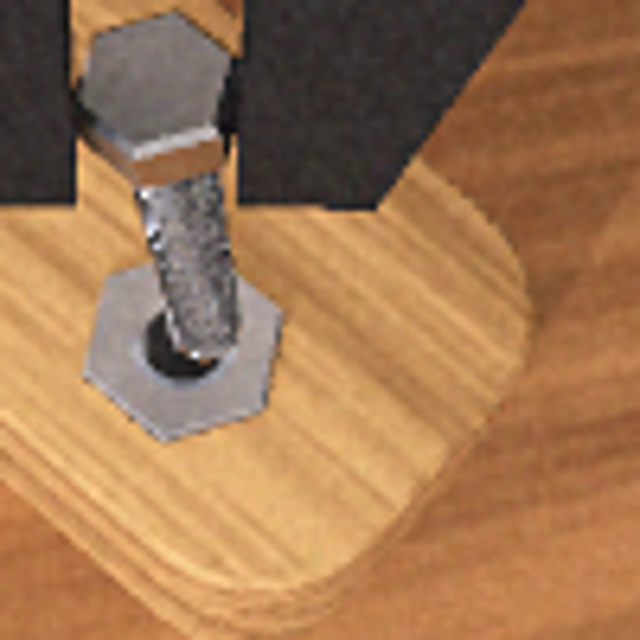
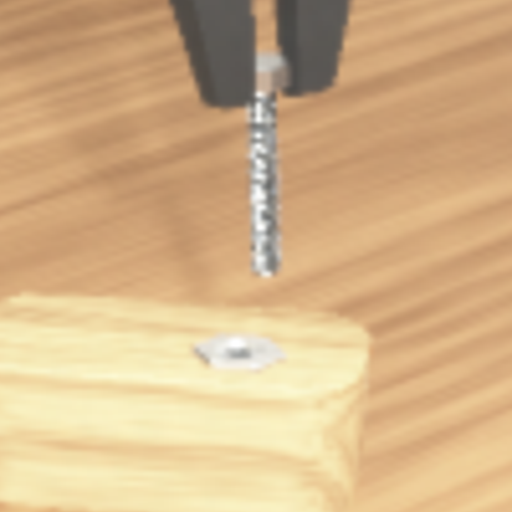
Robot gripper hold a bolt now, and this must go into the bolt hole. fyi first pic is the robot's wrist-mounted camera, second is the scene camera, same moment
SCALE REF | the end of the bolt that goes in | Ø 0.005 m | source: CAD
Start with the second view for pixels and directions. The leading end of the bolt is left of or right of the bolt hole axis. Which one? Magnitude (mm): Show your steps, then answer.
Lower end at (266, 271), bolt hole at (239, 349)
Gap along the axis ≈ 14.9 mm
Pushed straight in, it lands at (260, 356)
Its miss has a component of 21.9 px right
Scale that way ≈ 5.98 px/mm
Offset = 21.9 / 5.98 = 3.7 mm
So: right, 3.7 mm
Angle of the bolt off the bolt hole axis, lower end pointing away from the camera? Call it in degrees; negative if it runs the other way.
+3
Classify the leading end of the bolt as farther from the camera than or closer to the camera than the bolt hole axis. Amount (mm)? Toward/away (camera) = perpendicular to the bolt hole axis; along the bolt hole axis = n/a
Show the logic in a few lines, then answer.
The second view: lower end at (266, 271), bolt hole at (239, 349)
The first view: lower end at (206, 328), bolt hole at (184, 339)
Let g be the gap along the axis, d the offset away from the second view's camera, and s the offset to the right in the second view
s ≈ 3.7 mm
In the second view it looks 12.9 mm out along the axis: 0.94 g + 0.35 d = 12.9
In the first view it looks 0.8 mm out along the axis: 0.33 g + 0.79 d - 0.51 s = 0.8
Solving: g = 14.8 mm, d = -2.8 mm
So: closer, 2.8 mm
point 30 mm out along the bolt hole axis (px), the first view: (191, 176)
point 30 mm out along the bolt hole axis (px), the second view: (249, 177)
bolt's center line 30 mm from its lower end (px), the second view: (261, 98)
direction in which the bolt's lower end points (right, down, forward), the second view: [0.12, 0.85, 0.51]
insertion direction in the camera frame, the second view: [0.02, 0.87, 0.48]
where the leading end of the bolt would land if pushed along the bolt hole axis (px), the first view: (201, 395)
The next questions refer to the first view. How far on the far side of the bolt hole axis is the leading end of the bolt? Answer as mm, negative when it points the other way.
-4.4
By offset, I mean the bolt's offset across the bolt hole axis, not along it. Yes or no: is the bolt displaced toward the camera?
Yes
